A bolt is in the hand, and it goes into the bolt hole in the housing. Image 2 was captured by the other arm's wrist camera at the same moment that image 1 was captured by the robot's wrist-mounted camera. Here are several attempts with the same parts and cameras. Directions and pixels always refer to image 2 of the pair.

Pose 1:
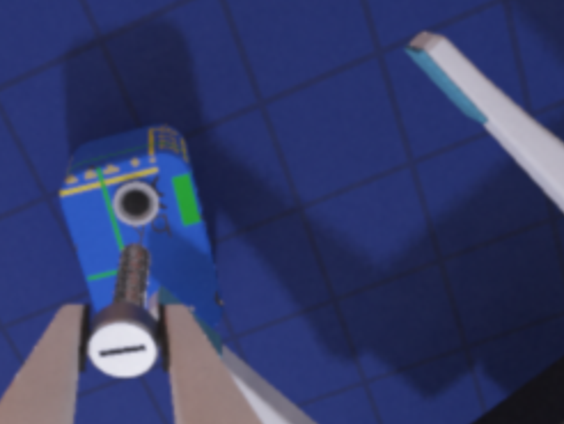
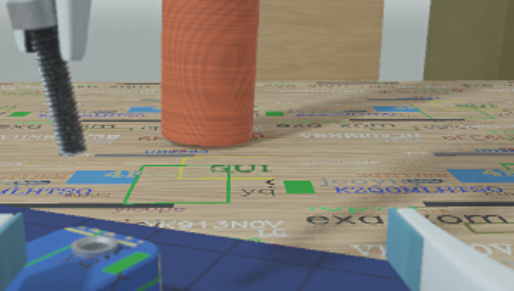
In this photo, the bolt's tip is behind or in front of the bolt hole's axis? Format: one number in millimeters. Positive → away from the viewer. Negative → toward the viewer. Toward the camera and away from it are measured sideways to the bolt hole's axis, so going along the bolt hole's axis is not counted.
-2
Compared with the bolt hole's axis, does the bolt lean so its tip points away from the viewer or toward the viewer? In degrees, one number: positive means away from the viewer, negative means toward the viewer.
0
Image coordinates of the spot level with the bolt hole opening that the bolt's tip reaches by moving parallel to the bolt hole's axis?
[82, 247]

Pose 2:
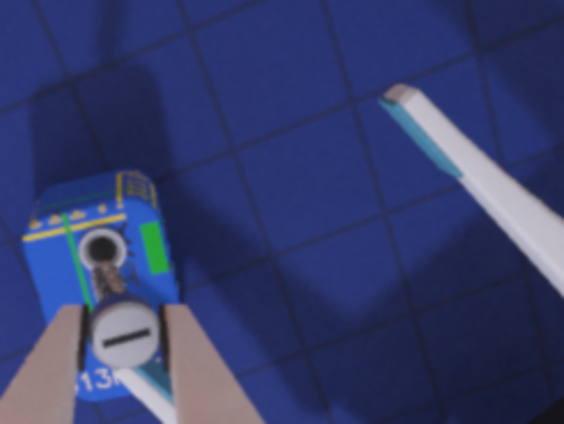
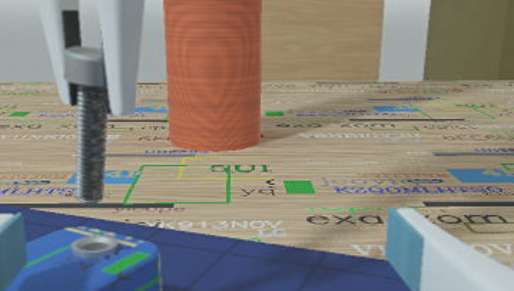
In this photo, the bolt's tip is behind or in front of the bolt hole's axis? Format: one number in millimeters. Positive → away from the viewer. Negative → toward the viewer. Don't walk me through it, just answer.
-2
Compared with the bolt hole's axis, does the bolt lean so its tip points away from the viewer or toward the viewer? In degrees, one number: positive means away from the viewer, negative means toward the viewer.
5
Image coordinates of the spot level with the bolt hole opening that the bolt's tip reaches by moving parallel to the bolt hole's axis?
[93, 245]

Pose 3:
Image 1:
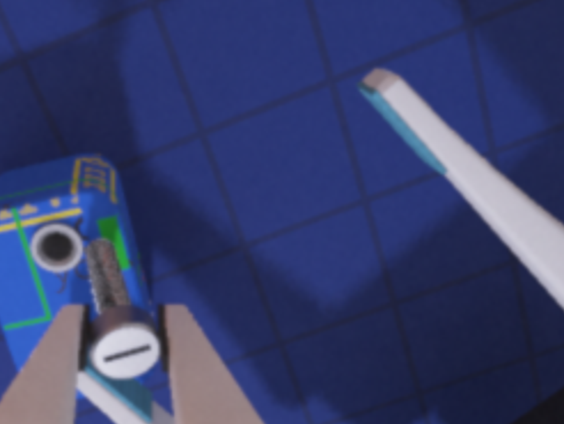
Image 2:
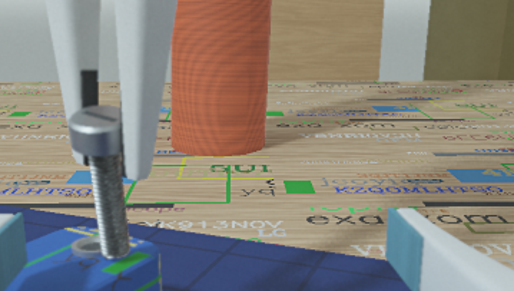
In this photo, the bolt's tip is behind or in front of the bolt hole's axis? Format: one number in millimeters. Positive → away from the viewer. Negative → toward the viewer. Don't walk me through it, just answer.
-10
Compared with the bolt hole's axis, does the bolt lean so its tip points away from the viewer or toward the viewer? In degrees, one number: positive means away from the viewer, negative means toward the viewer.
12
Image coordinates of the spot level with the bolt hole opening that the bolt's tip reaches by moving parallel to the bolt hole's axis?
[116, 254]
